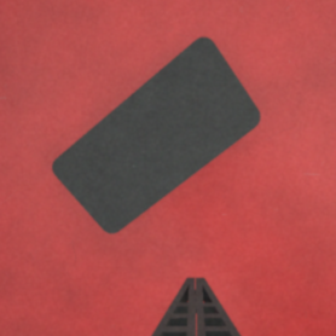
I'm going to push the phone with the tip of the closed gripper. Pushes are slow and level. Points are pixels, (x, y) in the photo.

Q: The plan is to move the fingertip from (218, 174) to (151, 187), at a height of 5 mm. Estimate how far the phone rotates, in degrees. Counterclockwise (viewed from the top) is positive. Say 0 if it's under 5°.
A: -12

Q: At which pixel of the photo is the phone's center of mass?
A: (154, 143)
